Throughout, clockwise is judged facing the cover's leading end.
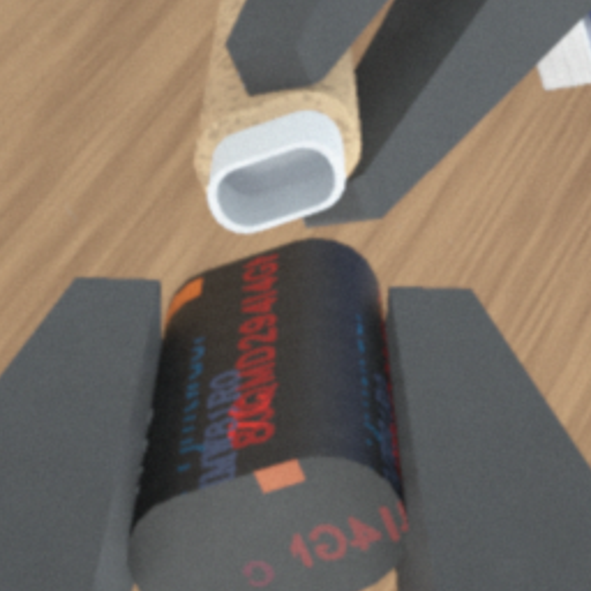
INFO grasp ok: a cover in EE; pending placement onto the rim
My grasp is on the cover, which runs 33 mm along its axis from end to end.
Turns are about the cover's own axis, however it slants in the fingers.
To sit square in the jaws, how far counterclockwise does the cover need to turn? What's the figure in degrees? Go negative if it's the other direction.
22
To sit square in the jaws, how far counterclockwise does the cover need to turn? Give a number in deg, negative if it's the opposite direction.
22
